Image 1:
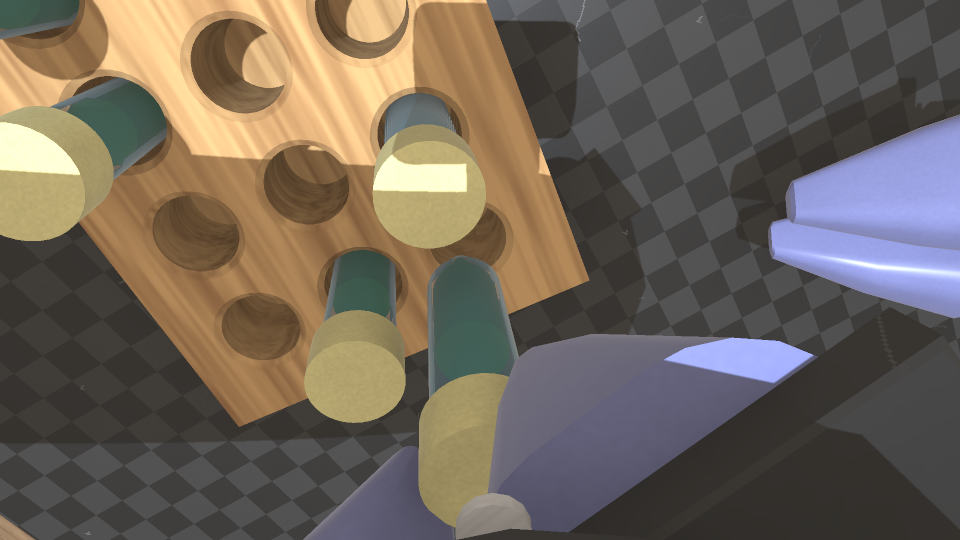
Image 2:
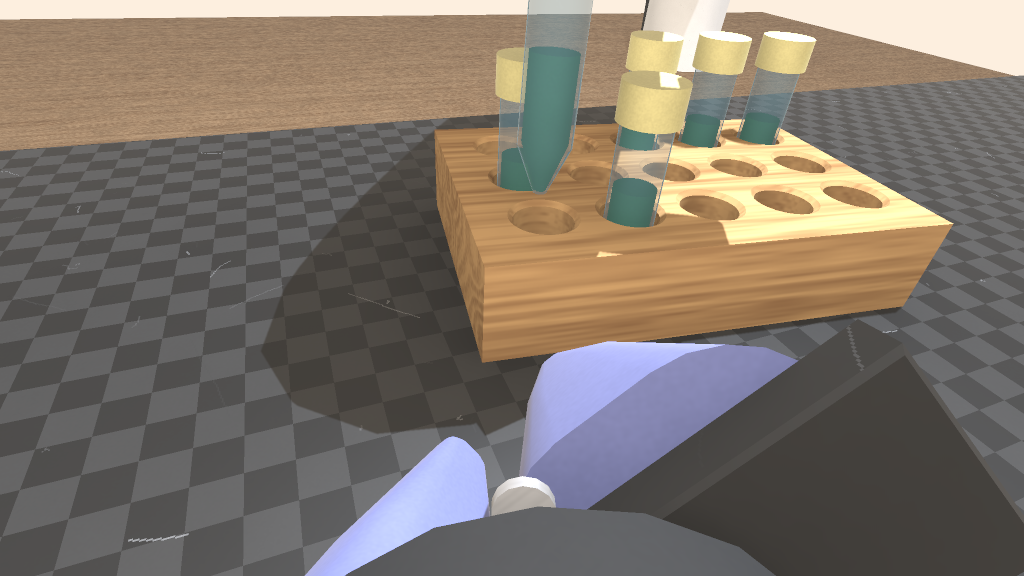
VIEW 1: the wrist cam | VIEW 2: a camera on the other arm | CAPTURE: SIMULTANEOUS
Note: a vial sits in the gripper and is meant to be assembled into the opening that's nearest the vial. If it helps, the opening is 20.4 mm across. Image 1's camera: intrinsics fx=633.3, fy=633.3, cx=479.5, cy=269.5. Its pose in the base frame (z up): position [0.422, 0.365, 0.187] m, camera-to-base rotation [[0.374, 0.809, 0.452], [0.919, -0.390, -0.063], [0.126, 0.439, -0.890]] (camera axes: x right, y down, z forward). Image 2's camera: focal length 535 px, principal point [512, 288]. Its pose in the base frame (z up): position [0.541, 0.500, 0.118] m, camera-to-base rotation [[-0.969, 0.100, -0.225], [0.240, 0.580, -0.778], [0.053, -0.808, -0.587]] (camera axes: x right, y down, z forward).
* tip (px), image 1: [460, 262]
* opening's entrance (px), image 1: [468, 242]
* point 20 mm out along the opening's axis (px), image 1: [478, 277]
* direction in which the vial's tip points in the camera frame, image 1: [-0.08, -0.43, 0.90]
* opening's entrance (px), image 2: [544, 216]
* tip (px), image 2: [539, 191]
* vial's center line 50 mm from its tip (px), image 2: [558, 18]
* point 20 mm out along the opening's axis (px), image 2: [549, 157]
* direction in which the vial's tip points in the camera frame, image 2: [-0.07, 0.83, 0.55]
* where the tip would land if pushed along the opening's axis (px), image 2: [537, 211]
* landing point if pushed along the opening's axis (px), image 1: [457, 251]

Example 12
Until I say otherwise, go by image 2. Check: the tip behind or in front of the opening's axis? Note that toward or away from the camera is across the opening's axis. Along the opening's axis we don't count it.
behind

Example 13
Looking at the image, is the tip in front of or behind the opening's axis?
behind

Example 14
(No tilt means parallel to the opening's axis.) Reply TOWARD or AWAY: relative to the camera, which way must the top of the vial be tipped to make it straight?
TOWARD
